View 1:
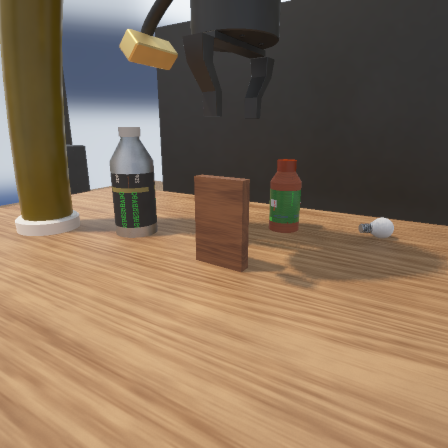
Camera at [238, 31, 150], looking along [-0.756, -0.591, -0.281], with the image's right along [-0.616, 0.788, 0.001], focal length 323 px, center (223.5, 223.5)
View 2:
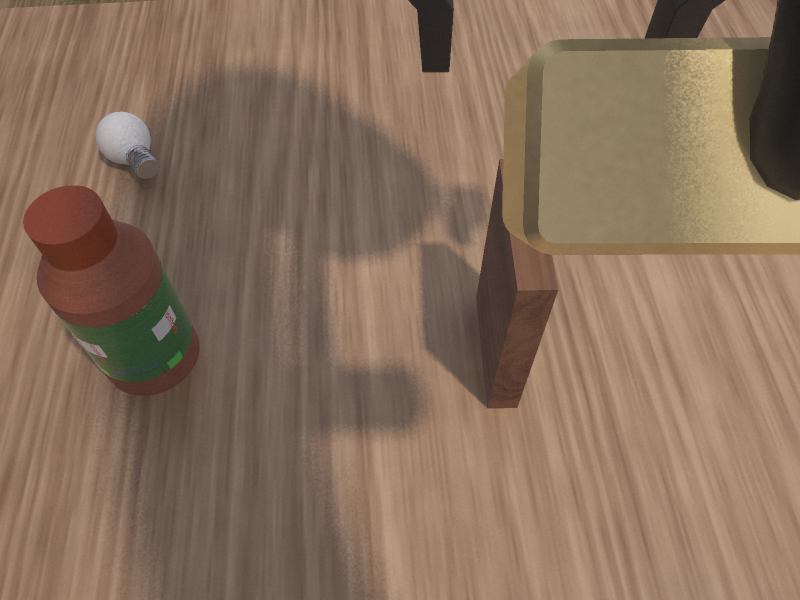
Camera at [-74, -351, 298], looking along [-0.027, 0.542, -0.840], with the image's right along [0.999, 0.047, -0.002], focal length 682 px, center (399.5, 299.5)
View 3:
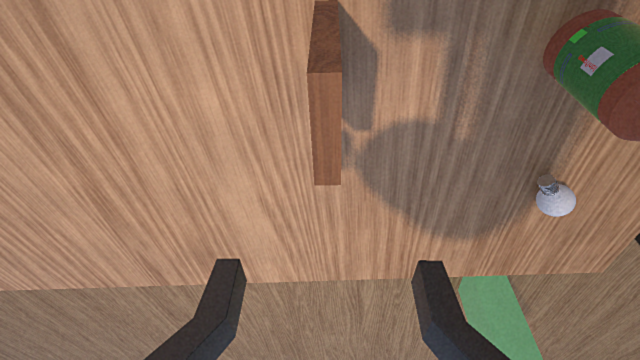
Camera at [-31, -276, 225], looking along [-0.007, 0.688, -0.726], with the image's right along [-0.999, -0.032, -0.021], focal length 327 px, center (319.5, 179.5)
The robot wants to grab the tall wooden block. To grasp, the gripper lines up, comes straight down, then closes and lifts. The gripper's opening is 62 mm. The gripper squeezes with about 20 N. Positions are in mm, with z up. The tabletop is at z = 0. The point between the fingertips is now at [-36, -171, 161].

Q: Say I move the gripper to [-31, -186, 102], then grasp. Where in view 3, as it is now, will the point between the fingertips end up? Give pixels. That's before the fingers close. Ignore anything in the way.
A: [318, 139]

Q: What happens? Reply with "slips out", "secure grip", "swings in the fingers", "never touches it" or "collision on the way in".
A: never touches it

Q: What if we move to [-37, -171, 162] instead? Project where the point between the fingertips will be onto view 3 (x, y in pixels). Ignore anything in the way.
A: [330, 272]

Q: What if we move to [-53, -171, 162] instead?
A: [376, 273]
